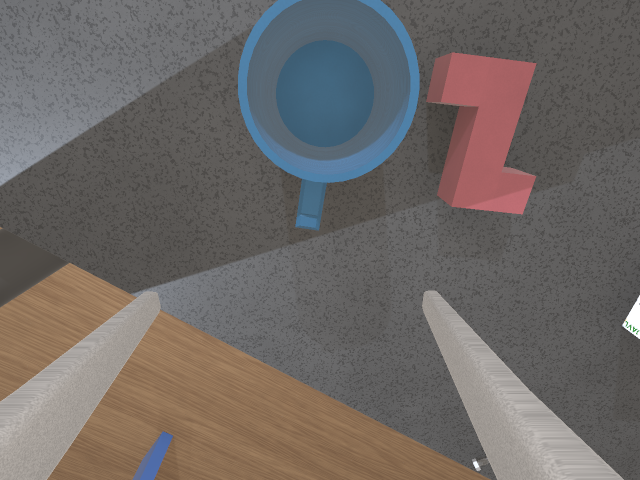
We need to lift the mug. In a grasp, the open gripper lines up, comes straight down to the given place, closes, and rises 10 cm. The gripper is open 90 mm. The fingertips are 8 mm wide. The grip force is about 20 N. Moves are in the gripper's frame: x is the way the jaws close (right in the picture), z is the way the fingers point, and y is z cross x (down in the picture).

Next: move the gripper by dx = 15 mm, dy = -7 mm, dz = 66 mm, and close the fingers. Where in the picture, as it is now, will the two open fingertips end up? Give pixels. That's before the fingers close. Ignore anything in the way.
(242, 218) and (416, 217)

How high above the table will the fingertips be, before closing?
77 mm

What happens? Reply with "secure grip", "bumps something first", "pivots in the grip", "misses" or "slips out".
secure grip

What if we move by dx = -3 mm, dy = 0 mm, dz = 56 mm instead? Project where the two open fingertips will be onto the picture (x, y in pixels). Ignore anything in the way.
(204, 238) and (384, 237)

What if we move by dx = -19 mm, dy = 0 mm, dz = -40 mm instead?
(0, 395) and (389, 393)
